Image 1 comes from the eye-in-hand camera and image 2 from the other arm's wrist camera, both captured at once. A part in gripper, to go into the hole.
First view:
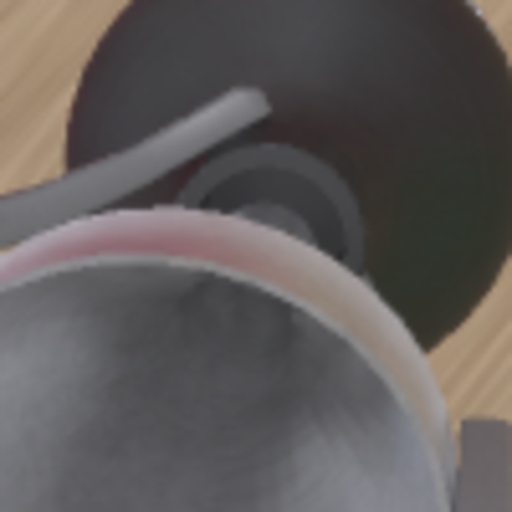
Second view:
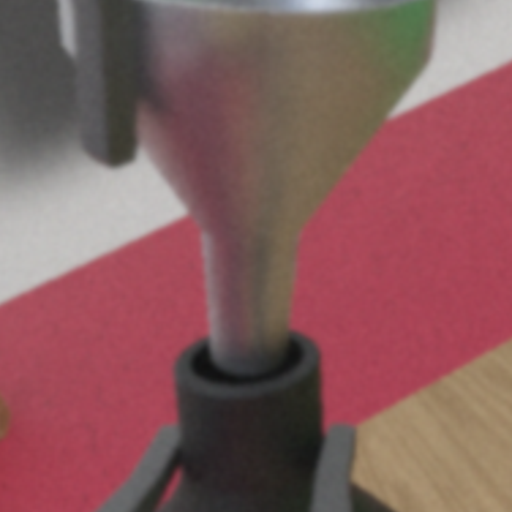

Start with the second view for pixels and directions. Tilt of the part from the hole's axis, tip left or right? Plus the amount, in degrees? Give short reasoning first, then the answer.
Tip at x=249, y=351
50 mm back along its center line: x=254, y=51
If it were straight, that would be at x=227, y=38
The difference has a component of 25.8 px right
At about 7.28 px/mm, that's 25.8 / 7.28 = 3.5 mm
Its tail end leans asin(3.5 / 50) = 4° that way, so its tip points left
=> Left, 4 degrees

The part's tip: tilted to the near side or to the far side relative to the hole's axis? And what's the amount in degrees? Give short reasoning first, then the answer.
If it were straight, the part would be seen about 63° from end-on
It's seen about 54° from end-on
Its tail end leans 63 - 54 = 9° to the near side, so its tip points to the far side
=> Far side, 9 degrees

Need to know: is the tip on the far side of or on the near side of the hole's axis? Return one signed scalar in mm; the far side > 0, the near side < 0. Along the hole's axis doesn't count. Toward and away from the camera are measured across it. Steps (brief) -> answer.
The second view: tip at x=249, y=351, hole at x=247, y=357
The first view: tip at x=265, y=250, hole at x=267, y=244
Let g be the gap along the axis, d the offset away from the second view's camera, and s the offset to the right in the second view
s ≈ 0.3 mm
In the second view it looks 0.8 mm out along the axis: 0.89 g + 0.46 d = 0.8
In the first view it looks 0.7 mm out along the axis: 0.23 g - 0.87 d + 0.43 s = 0.7
Solving: g = 1.1 mm, d = -0.4 mm
=> -0.4
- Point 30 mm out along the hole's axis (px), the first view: x=240, y=310
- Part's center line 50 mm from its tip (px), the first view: x=179, y=464
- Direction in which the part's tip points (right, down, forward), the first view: [0.01, -0.20, 0.98]
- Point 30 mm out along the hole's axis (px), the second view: x=234, y=178
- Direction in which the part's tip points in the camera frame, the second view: [-0.10, 0.90, 0.42]
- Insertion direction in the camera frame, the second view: [0.00, 0.96, 0.30]
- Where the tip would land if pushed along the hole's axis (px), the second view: x=249, y=358
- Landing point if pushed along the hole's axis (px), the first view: x=266, y=248

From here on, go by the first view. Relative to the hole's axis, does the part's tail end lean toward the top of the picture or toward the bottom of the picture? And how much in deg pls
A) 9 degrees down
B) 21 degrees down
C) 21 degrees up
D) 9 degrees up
A

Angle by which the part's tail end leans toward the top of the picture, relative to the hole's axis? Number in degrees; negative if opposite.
-9
